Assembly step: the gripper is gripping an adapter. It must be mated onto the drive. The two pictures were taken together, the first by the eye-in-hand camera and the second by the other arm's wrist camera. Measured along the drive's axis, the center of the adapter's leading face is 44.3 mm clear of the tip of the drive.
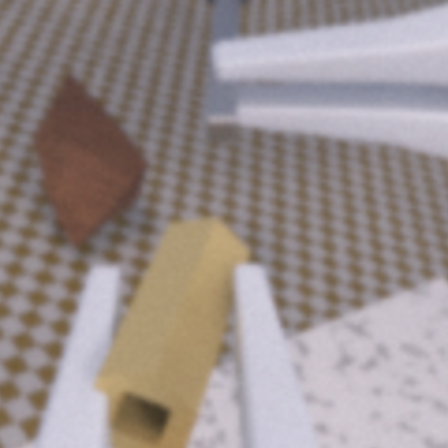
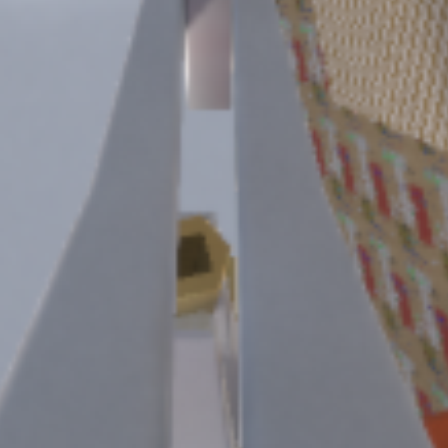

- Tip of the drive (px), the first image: (221, 132)
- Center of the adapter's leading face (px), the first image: (203, 255)
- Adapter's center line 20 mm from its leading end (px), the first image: (174, 330)
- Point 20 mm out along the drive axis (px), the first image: (218, 188)
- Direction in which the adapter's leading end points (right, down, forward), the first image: [0.24, -0.40, 0.88]
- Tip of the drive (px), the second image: (209, 94)
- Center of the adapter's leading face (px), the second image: (189, 255)
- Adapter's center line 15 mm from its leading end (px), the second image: (182, 289)
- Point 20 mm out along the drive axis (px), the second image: (209, 178)
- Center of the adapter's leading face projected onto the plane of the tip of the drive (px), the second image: (184, 84)
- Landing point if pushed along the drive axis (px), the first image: (212, 116)

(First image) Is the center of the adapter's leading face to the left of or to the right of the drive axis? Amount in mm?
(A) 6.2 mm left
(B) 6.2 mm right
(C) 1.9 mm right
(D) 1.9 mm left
D

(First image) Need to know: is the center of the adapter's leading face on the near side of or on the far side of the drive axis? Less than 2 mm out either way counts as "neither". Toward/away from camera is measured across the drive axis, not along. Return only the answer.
Near side

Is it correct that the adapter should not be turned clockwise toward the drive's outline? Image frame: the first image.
Yes

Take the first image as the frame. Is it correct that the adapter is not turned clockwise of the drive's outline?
No

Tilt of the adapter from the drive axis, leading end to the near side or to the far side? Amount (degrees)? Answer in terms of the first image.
6° to the far side

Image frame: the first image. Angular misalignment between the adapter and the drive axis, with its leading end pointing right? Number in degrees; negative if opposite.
10

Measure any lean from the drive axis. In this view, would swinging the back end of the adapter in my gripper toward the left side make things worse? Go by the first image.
Yes
